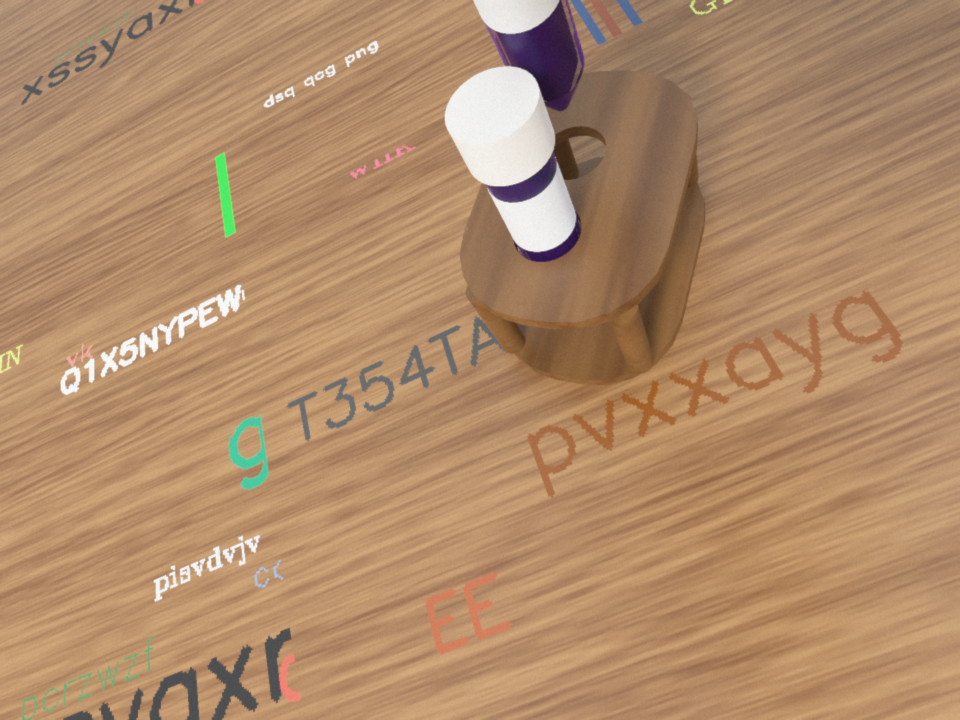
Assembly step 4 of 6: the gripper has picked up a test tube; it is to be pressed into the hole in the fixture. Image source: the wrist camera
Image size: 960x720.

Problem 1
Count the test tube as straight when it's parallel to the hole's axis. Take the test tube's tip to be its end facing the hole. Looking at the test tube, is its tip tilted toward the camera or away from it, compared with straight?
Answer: away
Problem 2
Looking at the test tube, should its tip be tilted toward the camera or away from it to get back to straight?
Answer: toward
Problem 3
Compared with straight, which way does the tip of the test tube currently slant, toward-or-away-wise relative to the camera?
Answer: Away from the camera
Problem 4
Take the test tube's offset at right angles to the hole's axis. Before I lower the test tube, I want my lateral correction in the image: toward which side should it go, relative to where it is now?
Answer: The left.
